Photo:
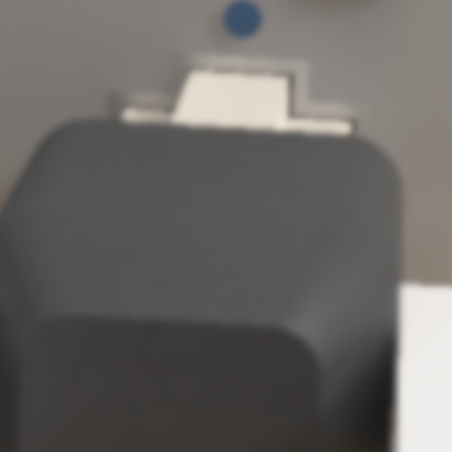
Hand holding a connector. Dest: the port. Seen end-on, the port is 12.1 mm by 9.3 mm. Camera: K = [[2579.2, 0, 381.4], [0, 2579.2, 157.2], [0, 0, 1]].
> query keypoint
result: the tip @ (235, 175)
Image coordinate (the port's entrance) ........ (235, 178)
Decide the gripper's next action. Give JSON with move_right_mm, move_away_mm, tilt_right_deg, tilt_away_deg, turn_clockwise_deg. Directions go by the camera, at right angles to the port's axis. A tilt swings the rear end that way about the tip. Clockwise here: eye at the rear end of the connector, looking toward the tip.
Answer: {"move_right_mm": 0.0, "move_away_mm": 0.2, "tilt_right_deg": 0, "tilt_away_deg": 0, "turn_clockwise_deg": 0}
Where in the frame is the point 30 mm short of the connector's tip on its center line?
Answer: (184, 369)
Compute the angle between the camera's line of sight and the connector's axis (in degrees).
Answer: 16°
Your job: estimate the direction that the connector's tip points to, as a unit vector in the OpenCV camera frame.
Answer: [0.01, -0.26, 0.97]
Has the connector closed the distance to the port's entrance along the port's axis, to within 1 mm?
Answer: Yes
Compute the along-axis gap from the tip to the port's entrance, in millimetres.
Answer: 0.2 mm
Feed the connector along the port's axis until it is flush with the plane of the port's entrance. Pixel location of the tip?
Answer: (235, 174)
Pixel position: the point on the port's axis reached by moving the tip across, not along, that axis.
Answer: (235, 179)
